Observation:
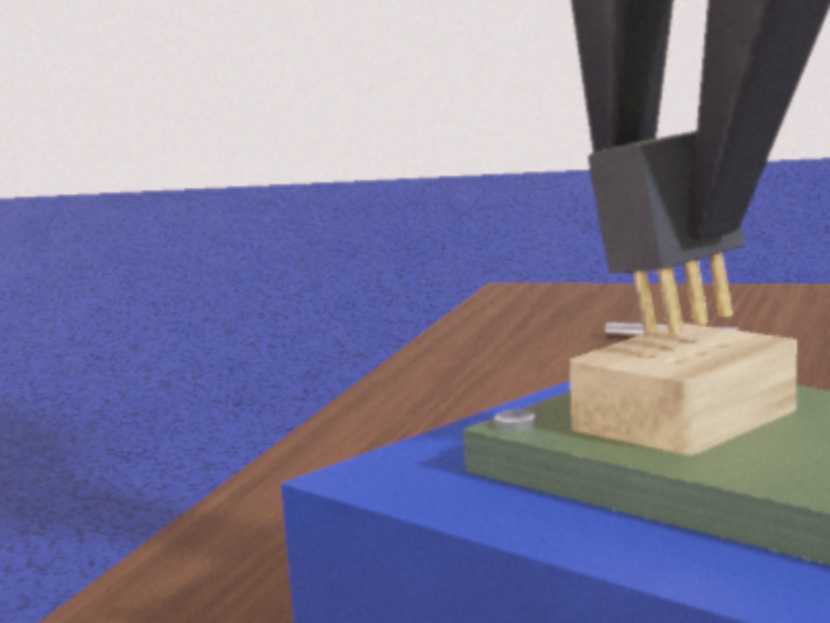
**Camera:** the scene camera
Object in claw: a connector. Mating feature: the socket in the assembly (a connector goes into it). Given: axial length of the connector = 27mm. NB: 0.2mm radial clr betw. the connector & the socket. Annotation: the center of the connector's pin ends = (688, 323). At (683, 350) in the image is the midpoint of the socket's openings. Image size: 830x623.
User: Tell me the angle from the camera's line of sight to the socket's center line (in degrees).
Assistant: 75 degrees
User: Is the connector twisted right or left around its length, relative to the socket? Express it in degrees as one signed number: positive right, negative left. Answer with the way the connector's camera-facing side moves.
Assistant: -9
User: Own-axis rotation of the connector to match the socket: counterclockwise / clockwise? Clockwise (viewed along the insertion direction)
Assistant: Counterclockwise
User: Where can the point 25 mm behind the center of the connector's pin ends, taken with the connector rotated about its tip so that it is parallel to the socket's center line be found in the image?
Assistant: (685, 149)
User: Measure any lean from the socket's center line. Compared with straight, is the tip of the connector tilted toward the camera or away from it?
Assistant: The tip is tilted 6° toward the camera.
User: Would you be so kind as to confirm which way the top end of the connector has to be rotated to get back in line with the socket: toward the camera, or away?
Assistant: Toward
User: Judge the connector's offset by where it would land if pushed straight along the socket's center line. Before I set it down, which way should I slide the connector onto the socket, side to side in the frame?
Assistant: Left
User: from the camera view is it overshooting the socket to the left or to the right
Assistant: to the right
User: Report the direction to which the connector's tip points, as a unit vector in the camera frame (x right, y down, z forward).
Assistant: [0.21, 0.96, 0.16]
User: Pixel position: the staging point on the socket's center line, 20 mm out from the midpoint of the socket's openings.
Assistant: (681, 212)
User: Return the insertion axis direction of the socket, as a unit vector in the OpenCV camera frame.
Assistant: [0.08, 0.95, 0.29]
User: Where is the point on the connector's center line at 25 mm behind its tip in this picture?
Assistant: (657, 152)
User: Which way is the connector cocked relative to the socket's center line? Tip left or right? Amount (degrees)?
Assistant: Right, 9 degrees
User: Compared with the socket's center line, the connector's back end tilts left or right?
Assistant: Left
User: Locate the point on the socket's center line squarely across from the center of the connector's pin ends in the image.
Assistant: (682, 325)
